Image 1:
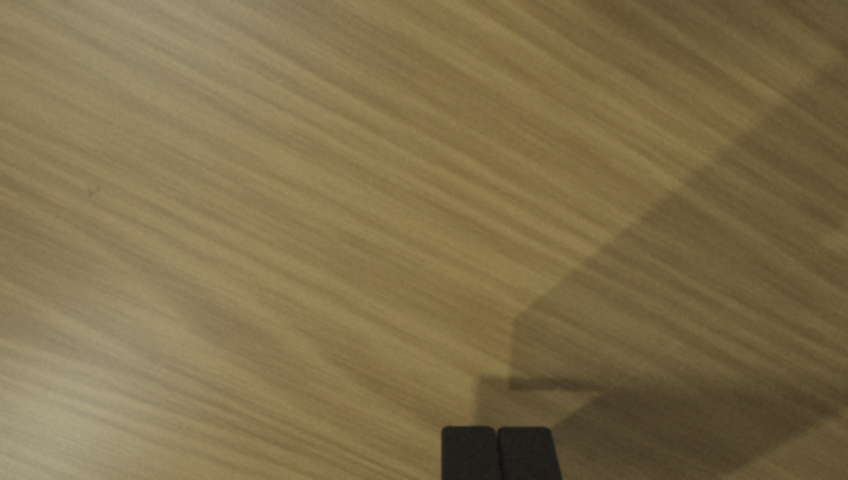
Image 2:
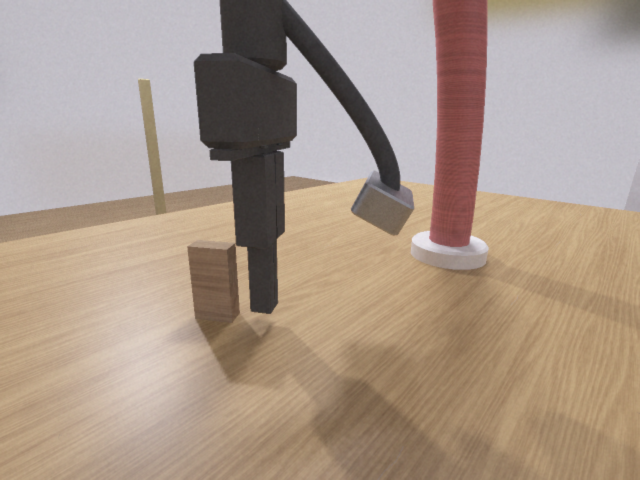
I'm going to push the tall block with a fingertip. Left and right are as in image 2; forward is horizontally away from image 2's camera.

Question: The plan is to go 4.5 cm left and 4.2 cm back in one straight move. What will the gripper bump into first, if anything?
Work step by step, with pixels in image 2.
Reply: Path of the gripper's tip: [264, 307] to [190, 336]
Height above the table: 1.3 cm to 1.3 cm
After 2.5 cm, a finger hits the tall block at [226, 249].
Answer: The tall block
